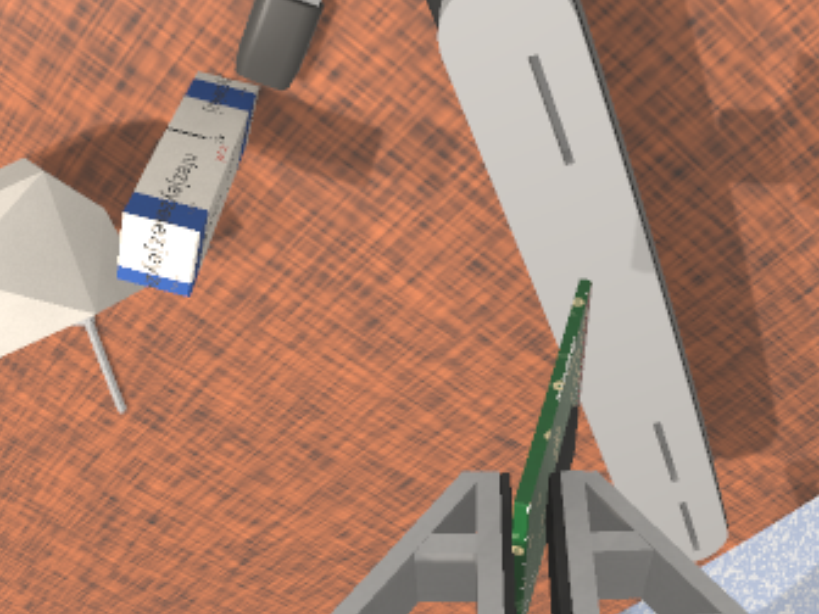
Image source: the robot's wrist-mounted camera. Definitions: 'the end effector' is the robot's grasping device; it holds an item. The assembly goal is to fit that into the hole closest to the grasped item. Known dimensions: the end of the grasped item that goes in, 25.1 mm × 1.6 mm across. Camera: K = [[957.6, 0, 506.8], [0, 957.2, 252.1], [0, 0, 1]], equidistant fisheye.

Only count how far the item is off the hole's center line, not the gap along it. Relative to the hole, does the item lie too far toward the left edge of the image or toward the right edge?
It lies too far toward the left edge.
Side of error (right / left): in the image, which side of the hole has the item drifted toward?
Left
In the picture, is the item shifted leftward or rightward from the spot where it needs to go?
It's shifted leftward.
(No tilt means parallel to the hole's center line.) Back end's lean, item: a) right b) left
b
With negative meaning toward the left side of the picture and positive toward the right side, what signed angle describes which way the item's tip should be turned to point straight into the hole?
-14°
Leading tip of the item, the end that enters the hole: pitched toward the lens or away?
Away
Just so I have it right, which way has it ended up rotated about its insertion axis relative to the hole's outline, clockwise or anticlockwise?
Clockwise
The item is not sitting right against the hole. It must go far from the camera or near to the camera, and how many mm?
Far from the camera, by 1 mm.
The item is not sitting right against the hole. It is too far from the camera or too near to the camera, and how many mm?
Too near to the camera, by 1 mm.
